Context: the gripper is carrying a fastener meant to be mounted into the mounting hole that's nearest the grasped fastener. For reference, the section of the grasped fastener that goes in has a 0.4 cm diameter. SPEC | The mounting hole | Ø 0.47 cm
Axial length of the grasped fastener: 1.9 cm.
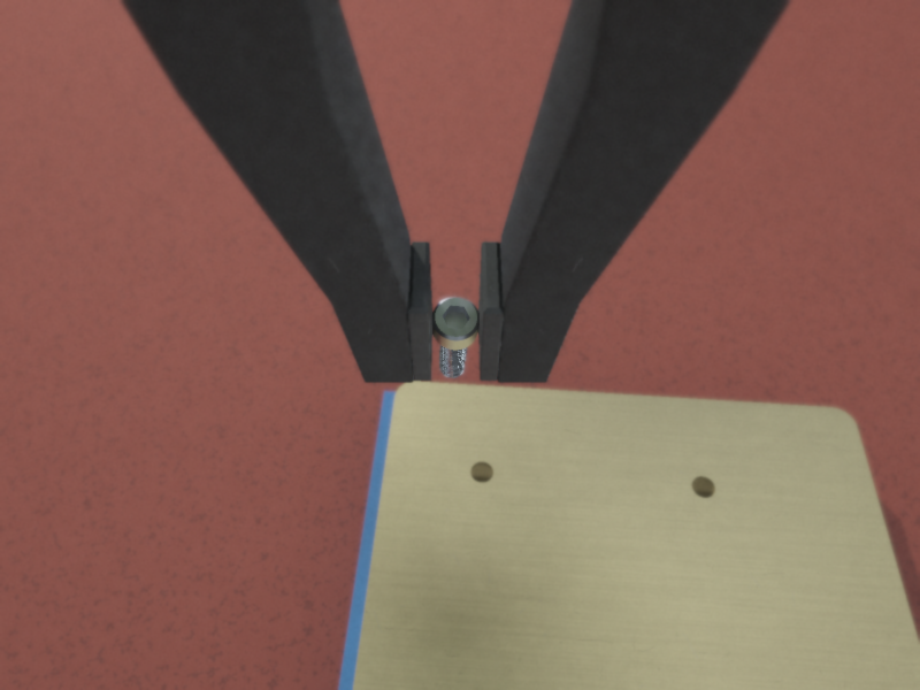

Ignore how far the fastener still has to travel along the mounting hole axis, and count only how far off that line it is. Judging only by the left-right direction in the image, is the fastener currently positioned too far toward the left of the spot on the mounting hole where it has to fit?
Yes
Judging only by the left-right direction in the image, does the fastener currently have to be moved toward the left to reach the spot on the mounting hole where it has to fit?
No
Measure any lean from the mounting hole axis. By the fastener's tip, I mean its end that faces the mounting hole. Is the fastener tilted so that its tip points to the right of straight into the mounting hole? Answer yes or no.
no
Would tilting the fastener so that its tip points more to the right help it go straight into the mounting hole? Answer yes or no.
yes
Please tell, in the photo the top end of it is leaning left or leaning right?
right
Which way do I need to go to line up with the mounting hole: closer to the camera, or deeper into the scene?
Deeper into the scene.
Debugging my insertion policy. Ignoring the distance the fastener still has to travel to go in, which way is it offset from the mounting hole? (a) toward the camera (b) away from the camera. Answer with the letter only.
a
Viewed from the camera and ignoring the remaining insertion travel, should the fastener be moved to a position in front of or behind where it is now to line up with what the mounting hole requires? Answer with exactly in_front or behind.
behind
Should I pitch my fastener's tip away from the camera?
No.
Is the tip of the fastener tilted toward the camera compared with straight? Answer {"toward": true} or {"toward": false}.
{"toward": false}
